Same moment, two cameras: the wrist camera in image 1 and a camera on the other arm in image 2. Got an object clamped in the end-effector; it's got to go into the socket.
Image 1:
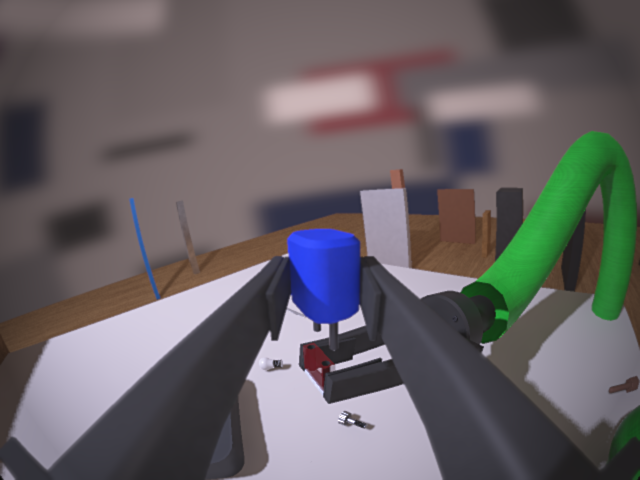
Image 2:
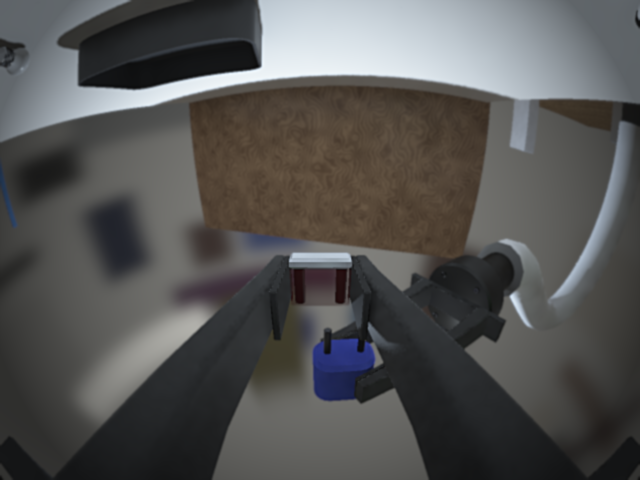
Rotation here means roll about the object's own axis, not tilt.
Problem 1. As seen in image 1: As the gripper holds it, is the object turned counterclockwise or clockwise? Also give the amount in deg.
Counterclockwise, 26°
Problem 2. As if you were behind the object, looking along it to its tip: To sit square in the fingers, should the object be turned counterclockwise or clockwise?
Clockwise
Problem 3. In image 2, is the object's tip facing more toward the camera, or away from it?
Toward
